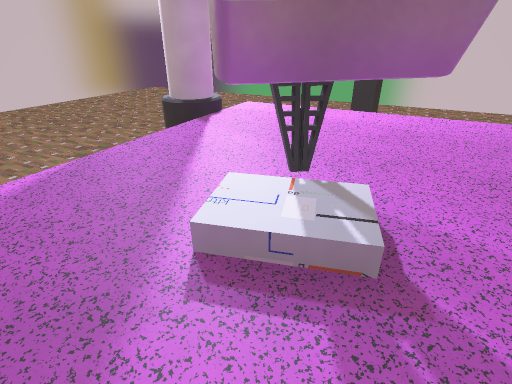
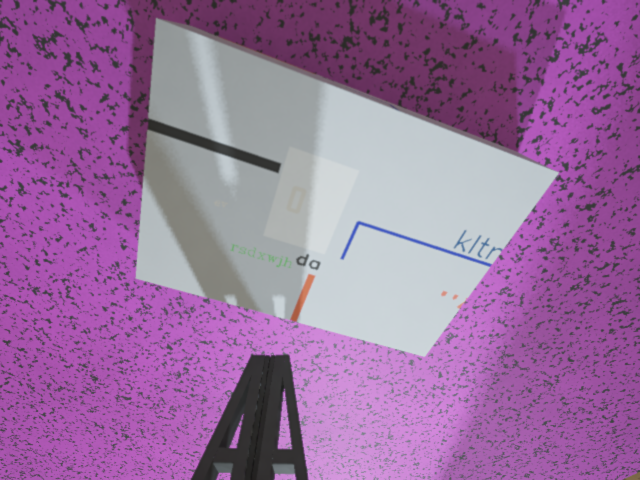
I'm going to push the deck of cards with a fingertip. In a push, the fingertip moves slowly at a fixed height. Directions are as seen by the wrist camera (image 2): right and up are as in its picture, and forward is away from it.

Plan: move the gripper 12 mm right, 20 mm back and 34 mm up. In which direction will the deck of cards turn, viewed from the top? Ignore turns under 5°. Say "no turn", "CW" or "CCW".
no turn

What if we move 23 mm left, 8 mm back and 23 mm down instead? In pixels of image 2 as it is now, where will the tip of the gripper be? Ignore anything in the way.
(195, 444)

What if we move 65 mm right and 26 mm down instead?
(466, 439)
